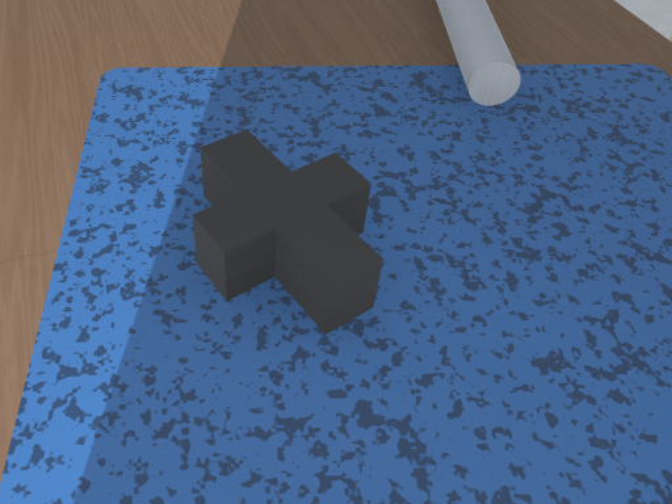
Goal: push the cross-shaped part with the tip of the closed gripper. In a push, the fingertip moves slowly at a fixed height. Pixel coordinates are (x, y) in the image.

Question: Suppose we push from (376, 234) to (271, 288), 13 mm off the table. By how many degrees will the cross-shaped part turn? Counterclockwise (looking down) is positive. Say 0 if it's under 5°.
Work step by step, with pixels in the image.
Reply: In the image, it goes mostly left.
The center of mass is at (283, 223).
The push's line passes below the center of mass.
Pushing left, below the center of mass, turns it clockwise.
Answer: -42
